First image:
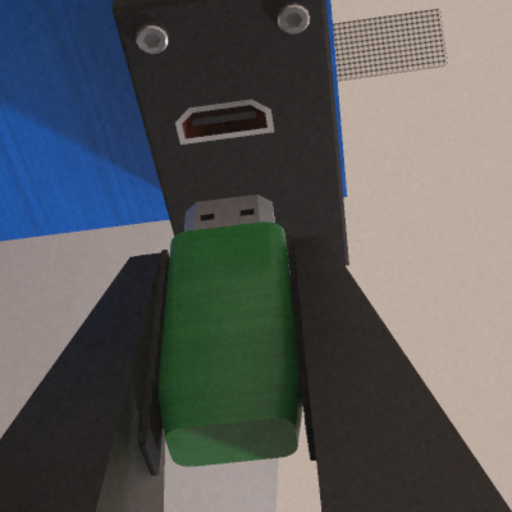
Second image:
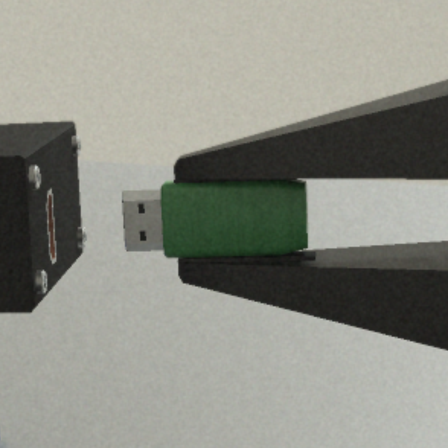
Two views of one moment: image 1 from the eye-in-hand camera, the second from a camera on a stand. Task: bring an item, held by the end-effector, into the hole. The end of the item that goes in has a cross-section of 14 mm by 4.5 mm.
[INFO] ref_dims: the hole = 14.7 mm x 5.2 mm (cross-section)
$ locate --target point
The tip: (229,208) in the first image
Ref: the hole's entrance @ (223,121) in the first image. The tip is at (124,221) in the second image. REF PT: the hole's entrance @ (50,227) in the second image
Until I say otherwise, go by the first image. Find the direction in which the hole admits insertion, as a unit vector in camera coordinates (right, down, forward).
[-0.02, -0.56, 0.83]
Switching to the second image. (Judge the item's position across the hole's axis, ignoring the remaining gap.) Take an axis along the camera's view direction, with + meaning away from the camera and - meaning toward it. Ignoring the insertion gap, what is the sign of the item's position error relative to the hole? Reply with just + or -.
+
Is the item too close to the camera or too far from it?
Too far
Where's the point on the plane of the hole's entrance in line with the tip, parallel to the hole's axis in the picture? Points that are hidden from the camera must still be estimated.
(56,223)
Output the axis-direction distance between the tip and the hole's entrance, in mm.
15.8 mm
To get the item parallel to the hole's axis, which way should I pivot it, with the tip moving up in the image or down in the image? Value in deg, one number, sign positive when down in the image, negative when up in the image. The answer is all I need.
0
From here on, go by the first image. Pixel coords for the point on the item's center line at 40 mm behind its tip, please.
(232,436)
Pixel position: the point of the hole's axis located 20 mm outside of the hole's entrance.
(223,193)
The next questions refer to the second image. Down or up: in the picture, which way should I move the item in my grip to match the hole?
down
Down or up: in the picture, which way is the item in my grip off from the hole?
up
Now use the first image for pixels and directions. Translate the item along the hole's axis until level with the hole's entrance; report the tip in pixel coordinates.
(228,151)
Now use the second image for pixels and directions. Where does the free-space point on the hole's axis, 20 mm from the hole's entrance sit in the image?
(139,224)
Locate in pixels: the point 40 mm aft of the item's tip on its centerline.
(303,214)
